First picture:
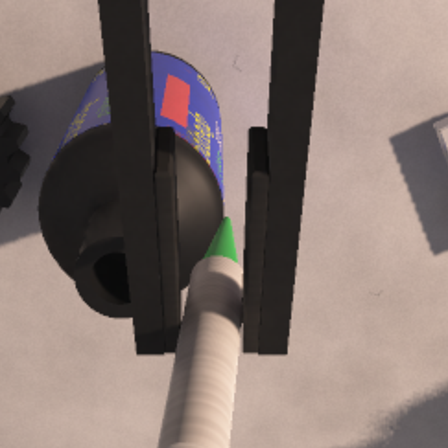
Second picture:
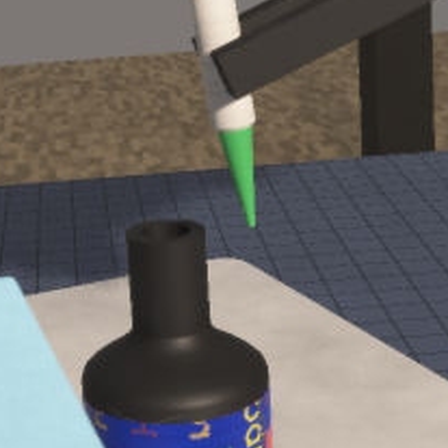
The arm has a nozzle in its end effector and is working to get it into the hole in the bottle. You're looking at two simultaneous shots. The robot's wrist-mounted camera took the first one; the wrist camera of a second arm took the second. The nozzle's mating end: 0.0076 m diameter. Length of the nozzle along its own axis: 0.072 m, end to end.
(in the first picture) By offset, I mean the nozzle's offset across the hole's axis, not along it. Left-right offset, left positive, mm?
-20.0 mm

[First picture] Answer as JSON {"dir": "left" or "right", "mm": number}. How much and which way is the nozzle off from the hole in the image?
{"dir": "right", "mm": 20.0}

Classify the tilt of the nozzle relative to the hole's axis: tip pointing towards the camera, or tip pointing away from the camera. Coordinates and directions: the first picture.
towards

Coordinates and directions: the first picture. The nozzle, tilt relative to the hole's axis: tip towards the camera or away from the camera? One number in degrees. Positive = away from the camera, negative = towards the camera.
-6

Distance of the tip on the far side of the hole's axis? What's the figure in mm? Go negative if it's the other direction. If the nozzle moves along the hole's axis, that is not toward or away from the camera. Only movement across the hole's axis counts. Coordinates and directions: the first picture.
-17.3

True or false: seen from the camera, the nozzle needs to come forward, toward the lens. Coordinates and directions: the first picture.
False
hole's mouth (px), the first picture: x=118, y=278
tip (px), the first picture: x=226, y=220
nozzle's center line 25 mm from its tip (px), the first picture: x=217, y=286
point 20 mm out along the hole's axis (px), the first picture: x=109, y=323
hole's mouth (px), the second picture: x=165, y=230
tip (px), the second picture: x=251, y=225
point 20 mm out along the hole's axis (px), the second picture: x=159, y=146
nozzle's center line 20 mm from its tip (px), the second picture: x=235, y=136
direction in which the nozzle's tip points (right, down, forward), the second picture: [0.19, 0.97, 0.16]
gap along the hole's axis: 5.8 mm
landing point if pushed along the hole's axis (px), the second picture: x=252, y=251
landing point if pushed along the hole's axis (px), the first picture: x=226, y=209

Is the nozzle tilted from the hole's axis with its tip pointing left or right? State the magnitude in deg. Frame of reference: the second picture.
7° right

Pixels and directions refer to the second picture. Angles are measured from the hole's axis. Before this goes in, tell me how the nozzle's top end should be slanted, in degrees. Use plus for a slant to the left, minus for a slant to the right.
-7°
